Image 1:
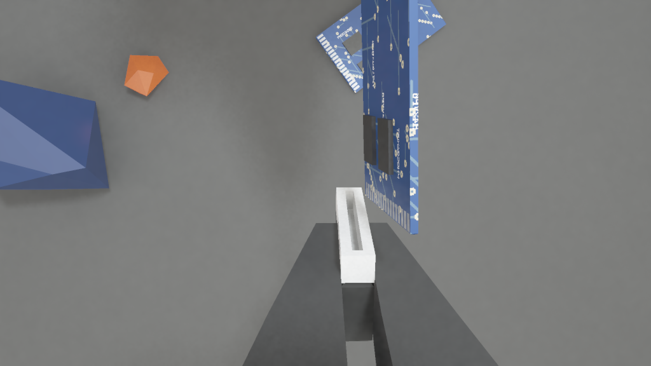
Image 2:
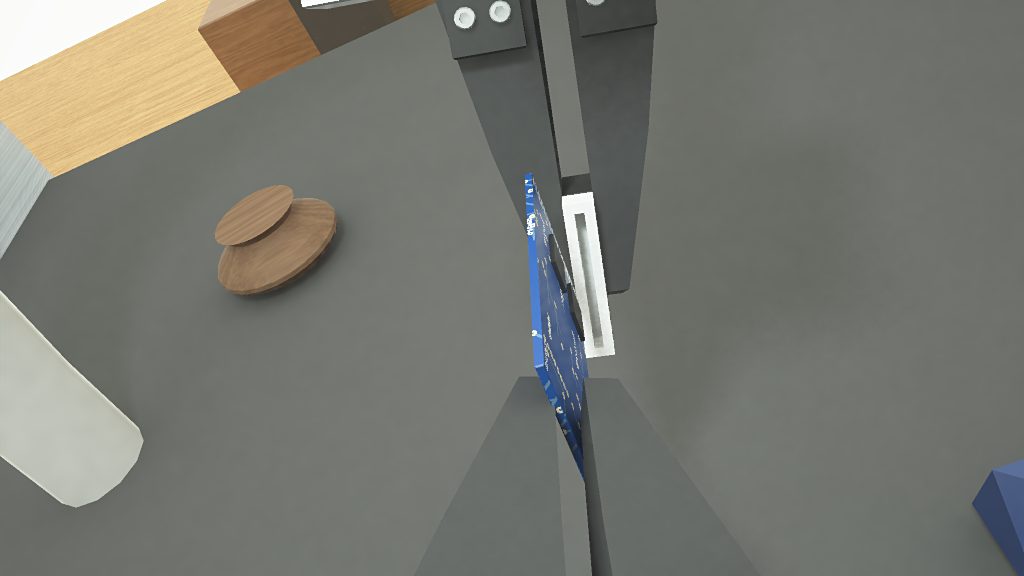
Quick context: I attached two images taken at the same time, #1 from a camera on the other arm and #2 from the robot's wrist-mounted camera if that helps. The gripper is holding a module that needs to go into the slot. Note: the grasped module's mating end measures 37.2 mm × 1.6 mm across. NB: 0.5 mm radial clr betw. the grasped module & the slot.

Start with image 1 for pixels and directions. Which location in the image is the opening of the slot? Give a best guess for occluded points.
(352, 216)
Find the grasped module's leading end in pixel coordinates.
(387, 212)
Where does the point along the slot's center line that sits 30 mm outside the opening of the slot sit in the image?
(354, 103)
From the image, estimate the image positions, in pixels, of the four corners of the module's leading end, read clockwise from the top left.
(365, 195), (371, 195), (418, 234), (410, 234)
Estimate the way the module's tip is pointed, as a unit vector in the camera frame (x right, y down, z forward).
[0.04, 0.98, 0.19]
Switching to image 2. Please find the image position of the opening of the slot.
(589, 283)
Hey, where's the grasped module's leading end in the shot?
(552, 240)
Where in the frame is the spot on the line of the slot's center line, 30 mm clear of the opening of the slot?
(594, 340)
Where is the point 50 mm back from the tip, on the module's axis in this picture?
(566, 379)
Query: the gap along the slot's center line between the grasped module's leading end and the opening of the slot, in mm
8 mm
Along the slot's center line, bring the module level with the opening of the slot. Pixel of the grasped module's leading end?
(553, 227)
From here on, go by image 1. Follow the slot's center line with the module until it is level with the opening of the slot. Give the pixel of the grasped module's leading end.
(386, 244)
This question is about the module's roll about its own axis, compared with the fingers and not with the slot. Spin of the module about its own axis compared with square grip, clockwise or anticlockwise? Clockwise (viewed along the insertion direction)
Anticlockwise
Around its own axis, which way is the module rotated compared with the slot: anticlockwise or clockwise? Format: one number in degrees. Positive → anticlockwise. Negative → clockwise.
9
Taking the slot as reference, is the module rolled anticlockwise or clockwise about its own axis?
Anticlockwise
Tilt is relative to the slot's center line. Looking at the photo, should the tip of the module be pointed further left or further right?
It should be pointed further left.
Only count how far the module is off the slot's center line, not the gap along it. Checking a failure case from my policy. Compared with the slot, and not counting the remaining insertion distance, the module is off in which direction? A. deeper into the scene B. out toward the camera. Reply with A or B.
B
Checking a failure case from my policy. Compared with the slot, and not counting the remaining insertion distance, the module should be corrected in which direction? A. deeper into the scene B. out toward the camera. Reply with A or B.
A
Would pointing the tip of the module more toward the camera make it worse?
Yes
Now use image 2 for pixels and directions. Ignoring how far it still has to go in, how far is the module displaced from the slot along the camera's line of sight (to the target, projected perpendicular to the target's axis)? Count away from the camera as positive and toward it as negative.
-16 mm
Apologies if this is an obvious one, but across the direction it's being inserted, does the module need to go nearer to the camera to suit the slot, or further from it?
further
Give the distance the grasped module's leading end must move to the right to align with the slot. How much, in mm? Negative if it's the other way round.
9
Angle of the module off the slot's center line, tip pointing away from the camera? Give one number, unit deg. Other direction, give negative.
-9
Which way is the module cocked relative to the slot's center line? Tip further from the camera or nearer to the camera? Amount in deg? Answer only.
Nearer, 9°
